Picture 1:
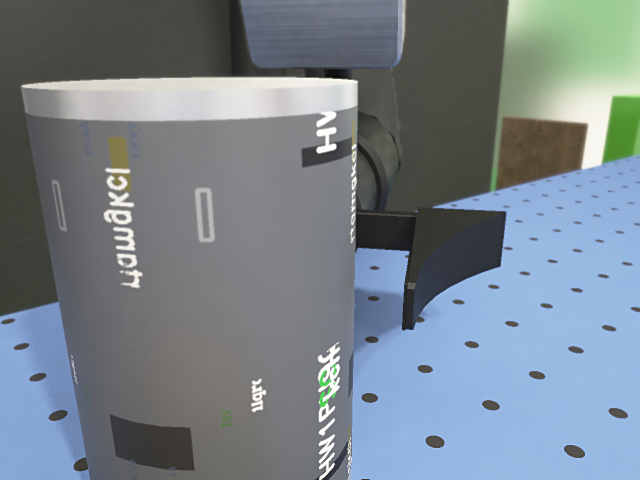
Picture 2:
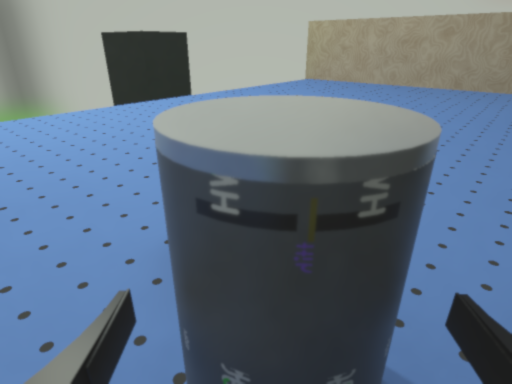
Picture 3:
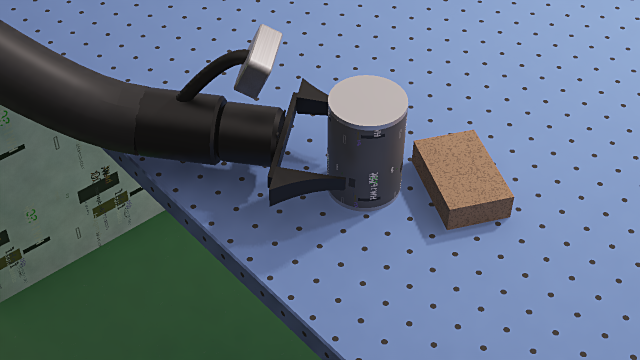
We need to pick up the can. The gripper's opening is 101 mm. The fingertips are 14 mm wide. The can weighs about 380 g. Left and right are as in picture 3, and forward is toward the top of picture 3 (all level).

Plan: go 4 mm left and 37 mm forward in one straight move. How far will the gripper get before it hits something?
About 20 mm
